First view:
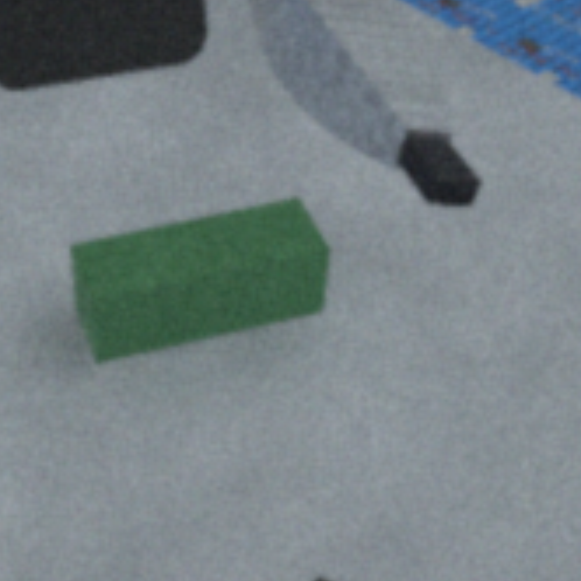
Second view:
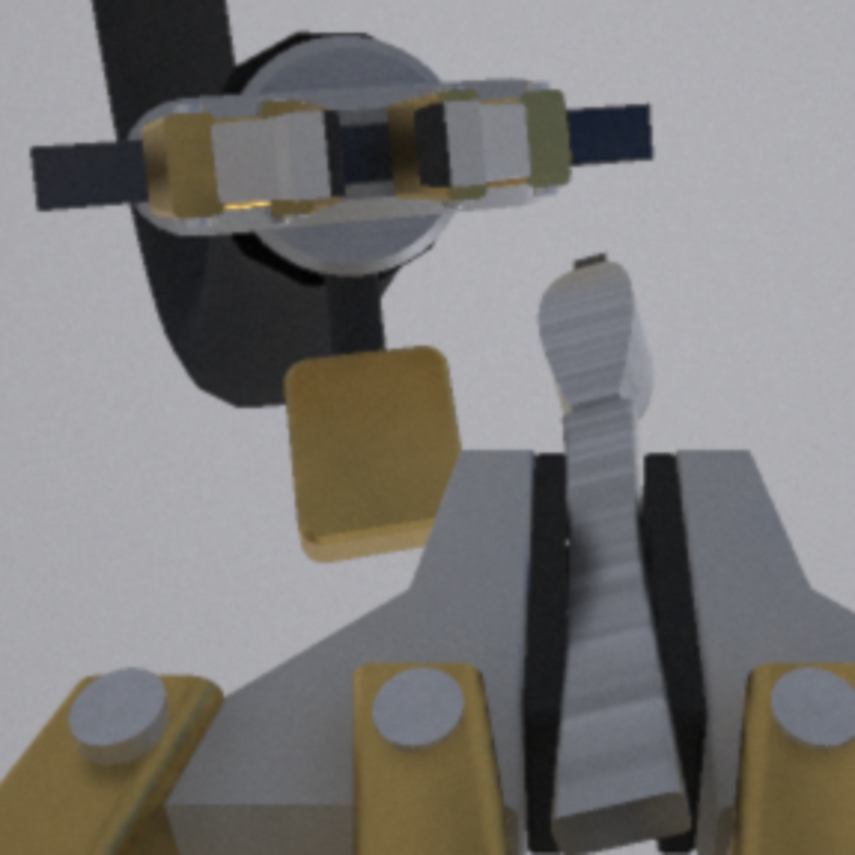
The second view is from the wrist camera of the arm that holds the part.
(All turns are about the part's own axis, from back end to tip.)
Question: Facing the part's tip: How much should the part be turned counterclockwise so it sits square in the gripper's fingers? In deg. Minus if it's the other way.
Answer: 16
